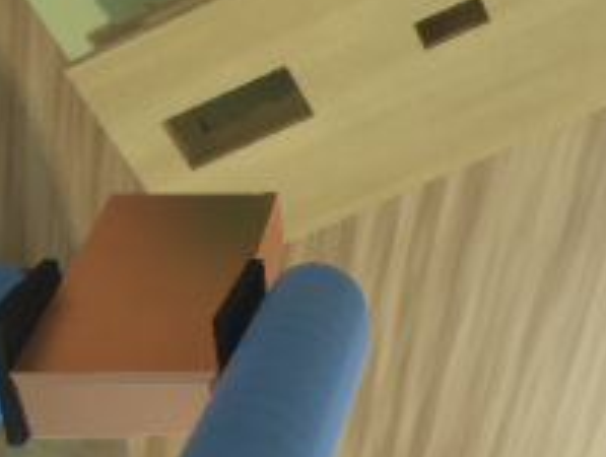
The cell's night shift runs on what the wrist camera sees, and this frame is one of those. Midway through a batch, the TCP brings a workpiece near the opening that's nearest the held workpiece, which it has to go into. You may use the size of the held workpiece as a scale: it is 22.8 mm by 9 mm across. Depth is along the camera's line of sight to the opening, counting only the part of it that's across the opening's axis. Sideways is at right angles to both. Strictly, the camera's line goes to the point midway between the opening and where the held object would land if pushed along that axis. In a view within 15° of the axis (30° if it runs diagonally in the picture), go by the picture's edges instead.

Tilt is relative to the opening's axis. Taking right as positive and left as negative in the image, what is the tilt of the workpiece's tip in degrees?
2°
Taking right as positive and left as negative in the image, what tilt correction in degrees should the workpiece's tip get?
-2°
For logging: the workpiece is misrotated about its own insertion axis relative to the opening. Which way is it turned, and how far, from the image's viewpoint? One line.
clockwise 24 degrees
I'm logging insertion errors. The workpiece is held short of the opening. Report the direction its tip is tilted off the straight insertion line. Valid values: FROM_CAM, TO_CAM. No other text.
TO_CAM
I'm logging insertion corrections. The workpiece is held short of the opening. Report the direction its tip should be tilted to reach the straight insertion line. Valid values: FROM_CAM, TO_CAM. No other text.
FROM_CAM
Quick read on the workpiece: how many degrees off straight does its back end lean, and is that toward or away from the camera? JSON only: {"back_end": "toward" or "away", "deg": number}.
{"back_end": "away", "deg": 2}
